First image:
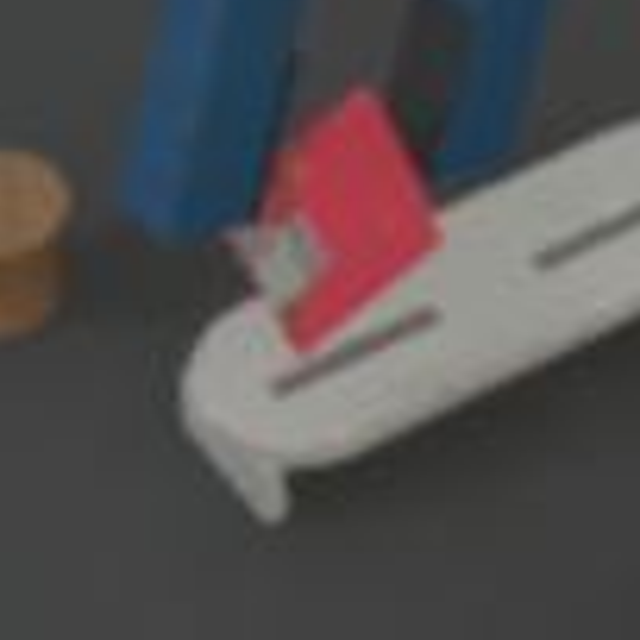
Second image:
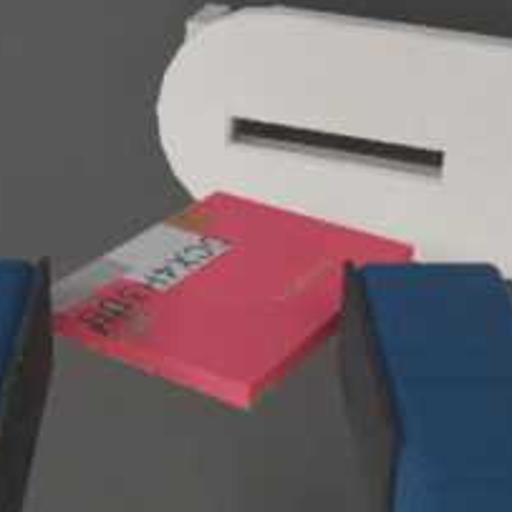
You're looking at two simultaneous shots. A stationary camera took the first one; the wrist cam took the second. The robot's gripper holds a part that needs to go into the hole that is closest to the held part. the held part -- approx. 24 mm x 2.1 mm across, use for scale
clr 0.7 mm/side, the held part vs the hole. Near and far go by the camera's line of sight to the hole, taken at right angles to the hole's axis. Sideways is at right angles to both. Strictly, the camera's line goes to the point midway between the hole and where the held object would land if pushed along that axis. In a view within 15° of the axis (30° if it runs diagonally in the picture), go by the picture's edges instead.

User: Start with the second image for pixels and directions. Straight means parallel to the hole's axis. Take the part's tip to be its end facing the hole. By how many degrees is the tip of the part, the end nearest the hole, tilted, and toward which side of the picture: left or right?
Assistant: 16° to the right
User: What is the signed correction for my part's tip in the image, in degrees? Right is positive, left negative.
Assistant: -16°
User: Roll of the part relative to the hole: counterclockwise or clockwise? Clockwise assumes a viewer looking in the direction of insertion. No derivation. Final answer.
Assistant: counterclockwise
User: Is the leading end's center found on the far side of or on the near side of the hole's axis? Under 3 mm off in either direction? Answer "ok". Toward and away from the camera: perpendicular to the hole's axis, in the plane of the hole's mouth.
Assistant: far side
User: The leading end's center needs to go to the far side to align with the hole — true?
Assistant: no
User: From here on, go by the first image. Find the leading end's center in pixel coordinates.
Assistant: (370, 296)
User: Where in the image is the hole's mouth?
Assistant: (355, 346)
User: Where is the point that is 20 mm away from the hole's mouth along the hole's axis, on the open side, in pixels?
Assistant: (348, 235)
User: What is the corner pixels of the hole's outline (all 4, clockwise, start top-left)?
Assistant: (265, 379), (430, 299), (444, 315), (279, 395)
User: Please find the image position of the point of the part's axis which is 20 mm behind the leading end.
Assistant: (323, 206)
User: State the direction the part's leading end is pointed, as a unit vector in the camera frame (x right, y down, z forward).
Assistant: [0.30, 0.67, 0.68]
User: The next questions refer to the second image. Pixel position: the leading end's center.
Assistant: (311, 224)
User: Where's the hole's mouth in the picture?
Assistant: (333, 148)
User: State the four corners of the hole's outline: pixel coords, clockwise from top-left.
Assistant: (230, 117), (444, 153), (440, 180), (228, 143)
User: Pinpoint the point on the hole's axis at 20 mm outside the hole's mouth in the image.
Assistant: (296, 218)
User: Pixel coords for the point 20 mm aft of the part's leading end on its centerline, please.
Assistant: (207, 297)
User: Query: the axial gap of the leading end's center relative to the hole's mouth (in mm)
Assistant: 12.4
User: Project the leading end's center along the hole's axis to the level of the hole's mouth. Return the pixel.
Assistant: (332, 181)
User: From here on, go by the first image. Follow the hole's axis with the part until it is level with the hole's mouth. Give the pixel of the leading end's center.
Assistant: (374, 365)
